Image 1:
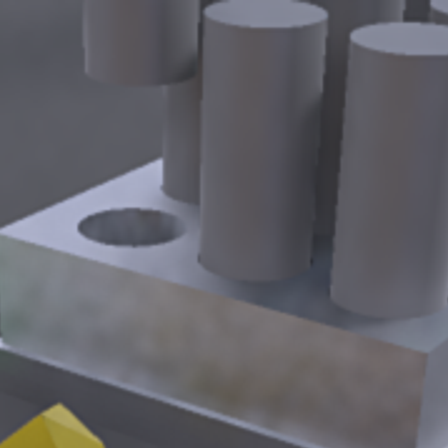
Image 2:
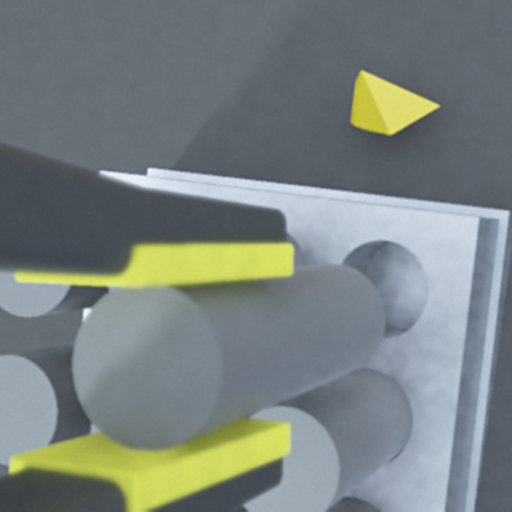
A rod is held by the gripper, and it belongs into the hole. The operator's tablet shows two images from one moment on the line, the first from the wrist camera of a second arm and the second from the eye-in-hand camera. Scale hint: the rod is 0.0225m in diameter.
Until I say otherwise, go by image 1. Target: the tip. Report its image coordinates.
[141, 70]

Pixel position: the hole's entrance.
[132, 227]

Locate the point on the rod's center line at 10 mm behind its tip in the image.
[141, 17]

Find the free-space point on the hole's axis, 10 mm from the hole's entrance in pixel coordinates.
[131, 179]

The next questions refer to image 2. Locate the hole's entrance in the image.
[380, 289]

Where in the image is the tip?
[332, 318]

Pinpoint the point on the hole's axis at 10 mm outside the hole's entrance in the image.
[366, 291]

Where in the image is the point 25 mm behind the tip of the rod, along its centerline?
[280, 332]

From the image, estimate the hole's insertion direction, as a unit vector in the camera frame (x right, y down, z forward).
[0.26, 0.03, 0.96]

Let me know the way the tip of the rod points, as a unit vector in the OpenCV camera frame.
[0.26, 0.03, 0.96]

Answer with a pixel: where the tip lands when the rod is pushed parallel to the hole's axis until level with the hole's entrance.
[380, 306]

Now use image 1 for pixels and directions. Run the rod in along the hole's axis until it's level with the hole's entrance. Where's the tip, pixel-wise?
[142, 221]

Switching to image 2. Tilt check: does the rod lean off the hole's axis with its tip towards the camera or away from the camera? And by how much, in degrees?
0°

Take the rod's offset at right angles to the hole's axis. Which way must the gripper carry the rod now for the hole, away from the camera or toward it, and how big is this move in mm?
Toward the camera, 1 mm.

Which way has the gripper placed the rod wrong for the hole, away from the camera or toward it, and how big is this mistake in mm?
Away from the camera, 1 mm.
